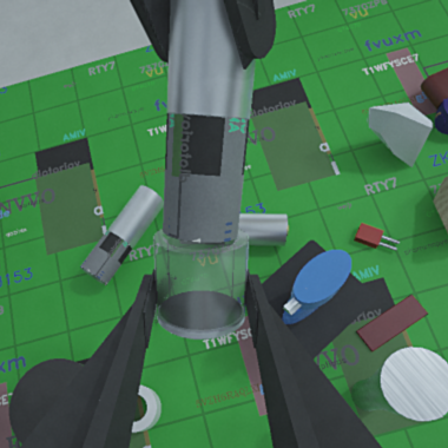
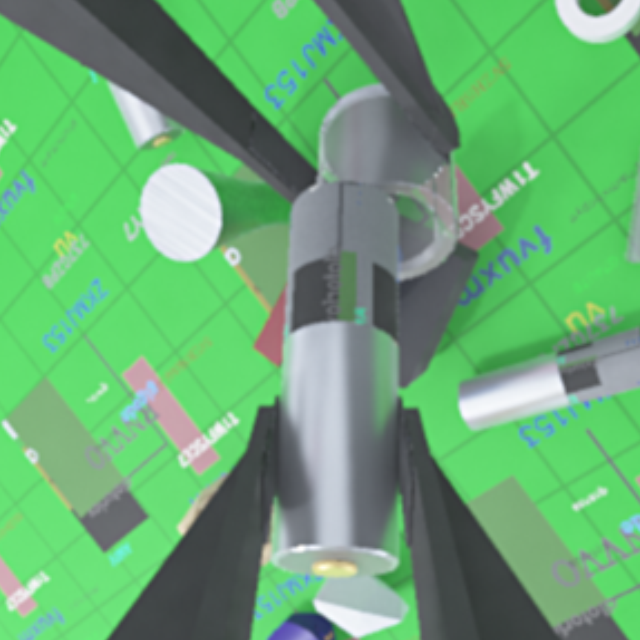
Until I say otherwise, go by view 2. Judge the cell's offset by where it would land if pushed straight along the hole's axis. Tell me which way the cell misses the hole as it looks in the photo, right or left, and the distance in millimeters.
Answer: Left, 9 millimeters
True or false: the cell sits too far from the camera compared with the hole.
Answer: False
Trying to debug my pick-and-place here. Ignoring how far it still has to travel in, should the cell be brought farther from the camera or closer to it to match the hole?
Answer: Farther
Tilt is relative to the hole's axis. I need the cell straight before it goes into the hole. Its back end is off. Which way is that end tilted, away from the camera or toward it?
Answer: Away from the camera.
